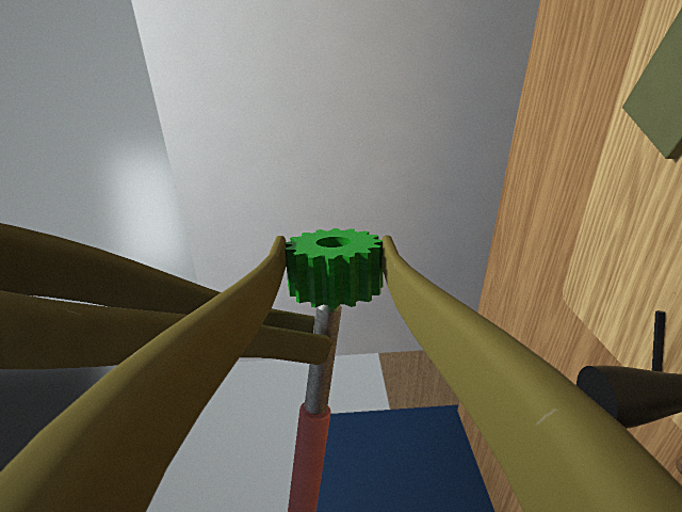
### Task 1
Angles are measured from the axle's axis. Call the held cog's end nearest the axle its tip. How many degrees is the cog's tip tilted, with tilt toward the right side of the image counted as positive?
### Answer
9°

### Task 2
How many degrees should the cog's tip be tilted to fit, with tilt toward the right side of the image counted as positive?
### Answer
-9°

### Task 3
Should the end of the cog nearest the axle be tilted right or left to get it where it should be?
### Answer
left

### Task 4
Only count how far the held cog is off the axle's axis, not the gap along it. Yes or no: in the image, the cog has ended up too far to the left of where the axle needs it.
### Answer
No

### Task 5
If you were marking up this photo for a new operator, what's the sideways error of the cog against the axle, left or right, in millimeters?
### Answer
Right, 1.1 mm

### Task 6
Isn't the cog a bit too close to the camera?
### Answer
Yes

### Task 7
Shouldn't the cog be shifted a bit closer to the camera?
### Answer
No

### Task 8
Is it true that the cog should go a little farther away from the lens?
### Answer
Yes
